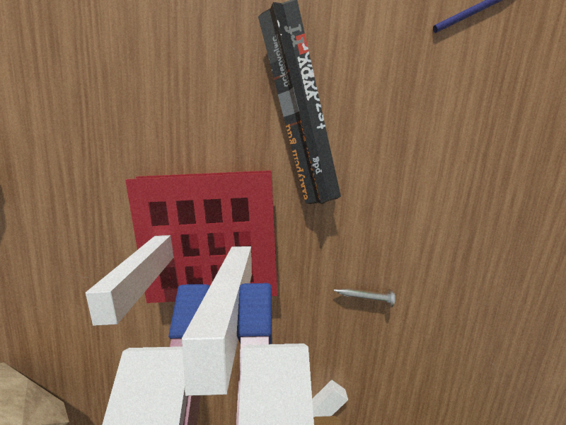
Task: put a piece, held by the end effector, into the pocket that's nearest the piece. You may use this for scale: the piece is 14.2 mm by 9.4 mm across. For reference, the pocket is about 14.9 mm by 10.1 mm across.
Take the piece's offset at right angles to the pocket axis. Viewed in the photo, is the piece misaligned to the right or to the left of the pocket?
Right

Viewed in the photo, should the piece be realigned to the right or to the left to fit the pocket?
Left

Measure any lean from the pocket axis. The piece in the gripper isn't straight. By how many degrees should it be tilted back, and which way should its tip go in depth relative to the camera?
5°, tip toward the camera

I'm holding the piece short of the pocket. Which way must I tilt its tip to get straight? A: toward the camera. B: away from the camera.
A

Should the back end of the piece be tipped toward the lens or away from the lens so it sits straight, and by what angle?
Away from the lens, 5°

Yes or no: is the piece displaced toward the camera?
Yes

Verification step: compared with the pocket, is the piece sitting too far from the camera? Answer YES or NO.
NO

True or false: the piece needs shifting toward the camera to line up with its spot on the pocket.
False

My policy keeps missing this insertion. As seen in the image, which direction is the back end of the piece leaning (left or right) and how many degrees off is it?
Left, 2 degrees

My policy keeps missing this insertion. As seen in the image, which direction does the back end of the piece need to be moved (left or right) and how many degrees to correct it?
Right, 2 degrees

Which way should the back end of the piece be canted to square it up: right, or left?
It should be canted right.
